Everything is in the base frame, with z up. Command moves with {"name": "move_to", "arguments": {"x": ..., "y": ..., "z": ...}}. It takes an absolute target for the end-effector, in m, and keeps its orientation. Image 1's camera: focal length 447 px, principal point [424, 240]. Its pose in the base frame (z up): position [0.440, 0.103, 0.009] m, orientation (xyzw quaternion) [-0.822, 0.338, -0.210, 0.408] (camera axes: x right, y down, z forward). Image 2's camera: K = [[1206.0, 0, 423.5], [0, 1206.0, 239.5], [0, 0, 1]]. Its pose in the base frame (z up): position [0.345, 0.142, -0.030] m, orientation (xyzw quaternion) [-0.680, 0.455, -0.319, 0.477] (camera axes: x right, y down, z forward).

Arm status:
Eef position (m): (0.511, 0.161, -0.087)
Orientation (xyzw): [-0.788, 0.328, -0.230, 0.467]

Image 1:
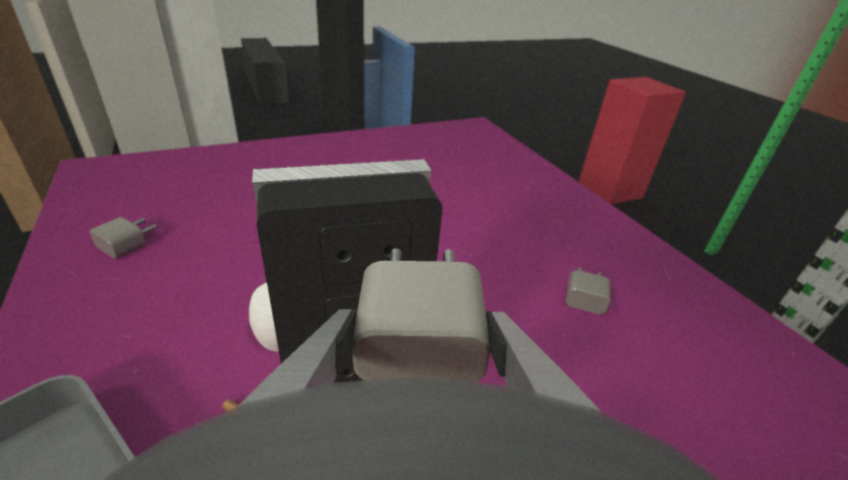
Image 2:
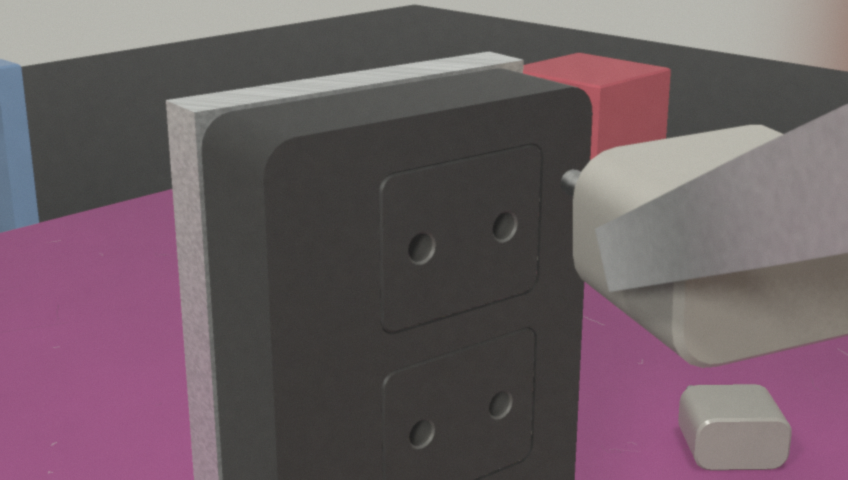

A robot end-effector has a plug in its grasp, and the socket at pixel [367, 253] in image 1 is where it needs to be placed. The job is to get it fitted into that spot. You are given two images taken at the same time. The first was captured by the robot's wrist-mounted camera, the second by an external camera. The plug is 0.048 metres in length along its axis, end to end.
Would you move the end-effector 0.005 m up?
{"name": "move_to", "arguments": {"x": 0.511, "y": 0.161, "z": -0.082}}
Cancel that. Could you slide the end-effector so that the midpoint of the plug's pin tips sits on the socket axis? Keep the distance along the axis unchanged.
{"name": "move_to", "arguments": {"x": 0.497, "y": 0.169, "z": -0.101}}
